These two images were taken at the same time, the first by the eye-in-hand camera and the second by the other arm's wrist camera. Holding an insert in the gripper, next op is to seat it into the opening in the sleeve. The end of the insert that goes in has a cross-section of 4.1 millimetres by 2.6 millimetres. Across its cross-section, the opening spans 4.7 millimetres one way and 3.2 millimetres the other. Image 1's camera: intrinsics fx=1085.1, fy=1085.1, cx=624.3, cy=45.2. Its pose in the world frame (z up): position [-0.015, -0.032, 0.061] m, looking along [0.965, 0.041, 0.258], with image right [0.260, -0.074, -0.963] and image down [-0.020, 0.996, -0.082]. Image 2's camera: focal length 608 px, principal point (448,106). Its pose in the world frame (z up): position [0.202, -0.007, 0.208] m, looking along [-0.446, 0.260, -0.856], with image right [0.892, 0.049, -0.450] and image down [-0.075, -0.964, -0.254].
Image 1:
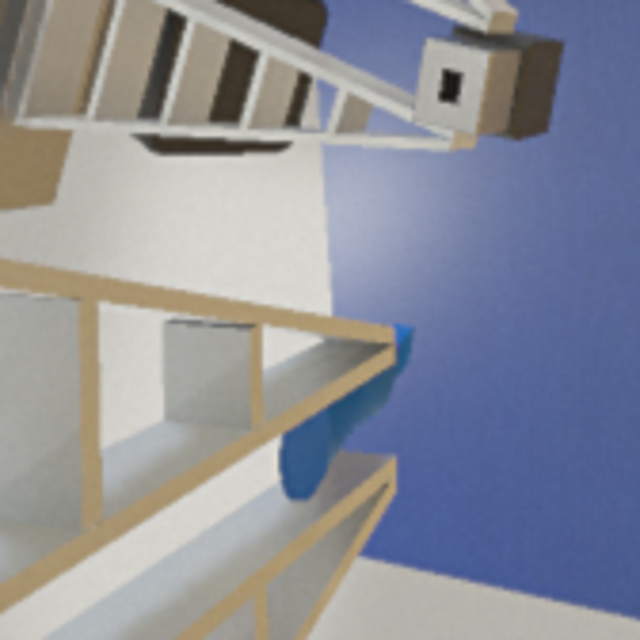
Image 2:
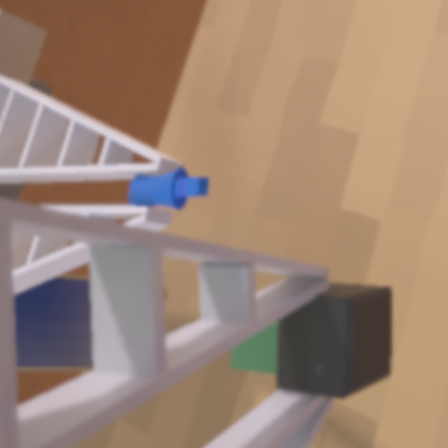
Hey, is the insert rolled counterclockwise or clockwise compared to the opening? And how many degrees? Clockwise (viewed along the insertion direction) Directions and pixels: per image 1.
Can't tell exactly from this view: somewhere between 16° clockwise and 15° counterclockwise. A closer look or another angle would help.
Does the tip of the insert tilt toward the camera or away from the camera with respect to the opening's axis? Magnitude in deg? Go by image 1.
Away, 12°
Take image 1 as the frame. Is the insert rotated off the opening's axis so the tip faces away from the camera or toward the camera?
Away
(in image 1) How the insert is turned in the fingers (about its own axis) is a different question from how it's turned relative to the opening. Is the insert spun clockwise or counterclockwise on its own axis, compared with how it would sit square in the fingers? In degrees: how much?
Hard to tell from this view: somewhere between 23° clockwise and 8° counterclockwise. I'd look again from closer, or from another side.
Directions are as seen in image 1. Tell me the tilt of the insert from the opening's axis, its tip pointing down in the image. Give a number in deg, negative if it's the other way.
-4
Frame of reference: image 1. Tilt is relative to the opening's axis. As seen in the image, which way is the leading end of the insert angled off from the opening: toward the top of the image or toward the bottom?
top
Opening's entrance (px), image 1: (450,86)
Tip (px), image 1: (401,342)
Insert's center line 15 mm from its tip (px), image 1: (359,388)
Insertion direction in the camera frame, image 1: [0.28, -0.02, 0.96]
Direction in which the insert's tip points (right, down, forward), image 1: [0.07, -0.02, 1.00]
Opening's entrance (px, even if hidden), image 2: (252,325)
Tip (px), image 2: (203,186)
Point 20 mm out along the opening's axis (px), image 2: (172,316)
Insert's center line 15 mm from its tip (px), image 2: (168,189)
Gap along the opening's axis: 27 mm
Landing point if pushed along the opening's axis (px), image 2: (300,184)
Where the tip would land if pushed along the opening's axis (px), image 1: (495,287)
